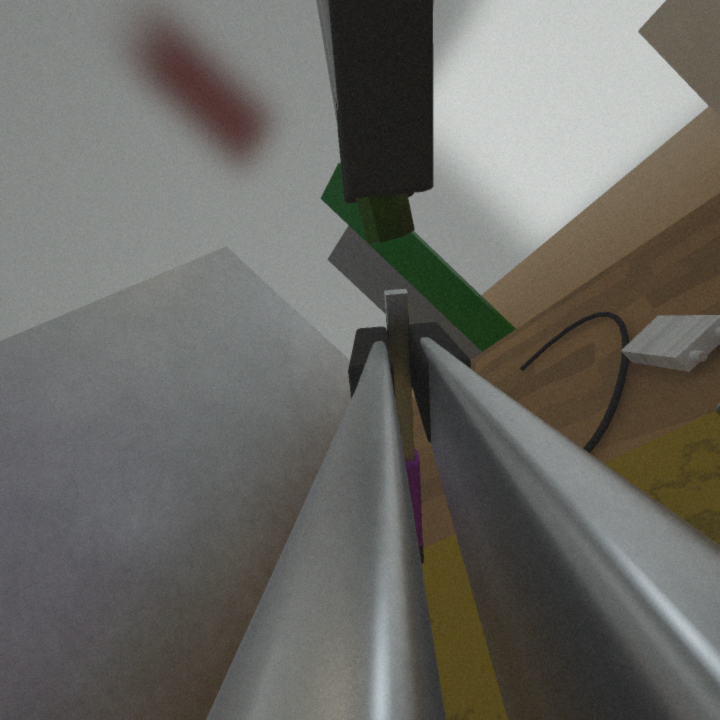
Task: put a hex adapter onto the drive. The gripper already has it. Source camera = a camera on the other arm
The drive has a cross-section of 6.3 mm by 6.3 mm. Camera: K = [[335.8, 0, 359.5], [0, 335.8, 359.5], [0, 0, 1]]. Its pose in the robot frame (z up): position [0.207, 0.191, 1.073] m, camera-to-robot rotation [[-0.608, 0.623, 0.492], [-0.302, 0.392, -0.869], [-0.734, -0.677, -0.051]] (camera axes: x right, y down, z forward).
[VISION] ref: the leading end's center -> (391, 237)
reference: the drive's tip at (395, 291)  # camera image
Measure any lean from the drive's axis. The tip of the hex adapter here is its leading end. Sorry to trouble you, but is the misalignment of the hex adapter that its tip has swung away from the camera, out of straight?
Yes
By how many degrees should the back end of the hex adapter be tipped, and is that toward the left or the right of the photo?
10°, toward the right.
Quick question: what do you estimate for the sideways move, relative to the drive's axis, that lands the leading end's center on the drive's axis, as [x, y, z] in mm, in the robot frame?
[-0.9, 4.3, -0.9]
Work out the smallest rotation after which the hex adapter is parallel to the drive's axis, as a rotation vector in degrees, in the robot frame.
[4, -10, 4]
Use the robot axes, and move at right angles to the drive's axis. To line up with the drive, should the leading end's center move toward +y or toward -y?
+y
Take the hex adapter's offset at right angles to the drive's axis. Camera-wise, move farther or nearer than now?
Nearer
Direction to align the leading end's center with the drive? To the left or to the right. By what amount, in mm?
0 mm
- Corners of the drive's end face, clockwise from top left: (383, 290), (405, 288), (408, 293), (384, 295)
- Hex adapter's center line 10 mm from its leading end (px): (382, 199)
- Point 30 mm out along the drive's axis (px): (388, 171)
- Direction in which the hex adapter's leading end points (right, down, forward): [0.28, 0.87, 0.40]
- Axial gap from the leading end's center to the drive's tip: 14 mm
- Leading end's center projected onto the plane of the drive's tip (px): (394, 288)
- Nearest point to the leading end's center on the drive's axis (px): (392, 238)
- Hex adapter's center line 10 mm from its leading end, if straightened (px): (389, 198)
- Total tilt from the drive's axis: 11 degrees
